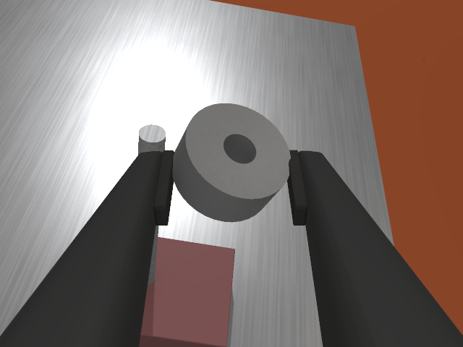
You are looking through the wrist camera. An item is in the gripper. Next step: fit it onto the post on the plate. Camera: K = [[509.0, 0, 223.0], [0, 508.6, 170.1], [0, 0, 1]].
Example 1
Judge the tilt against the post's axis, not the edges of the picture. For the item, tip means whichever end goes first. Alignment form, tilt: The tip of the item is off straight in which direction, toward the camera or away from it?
The tip is off straight by 11.4° away from the camera.
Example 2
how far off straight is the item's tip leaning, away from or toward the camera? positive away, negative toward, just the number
+11.4°
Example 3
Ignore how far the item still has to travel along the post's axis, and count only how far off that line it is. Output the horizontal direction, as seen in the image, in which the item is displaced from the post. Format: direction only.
right
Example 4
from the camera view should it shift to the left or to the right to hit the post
to the left
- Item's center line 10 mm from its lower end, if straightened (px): (228, 140)
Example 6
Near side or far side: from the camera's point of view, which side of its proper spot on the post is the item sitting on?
Near side
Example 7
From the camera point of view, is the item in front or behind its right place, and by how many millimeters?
In front, 16.0 mm
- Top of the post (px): (152, 133)
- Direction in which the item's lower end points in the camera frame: [-0.35, 0.51, 0.79]
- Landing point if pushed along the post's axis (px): (219, 189)
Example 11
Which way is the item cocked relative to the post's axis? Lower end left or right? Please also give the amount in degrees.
Left, 12.8°
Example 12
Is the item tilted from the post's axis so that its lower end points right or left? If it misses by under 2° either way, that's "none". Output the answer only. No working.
Left
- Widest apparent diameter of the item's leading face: 105 px
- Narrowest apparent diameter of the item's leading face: 83 px
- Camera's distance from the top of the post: 12.5 cm
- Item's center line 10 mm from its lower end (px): (238, 150)
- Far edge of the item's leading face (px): (226, 134)
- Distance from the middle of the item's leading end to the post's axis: 23.2 mm
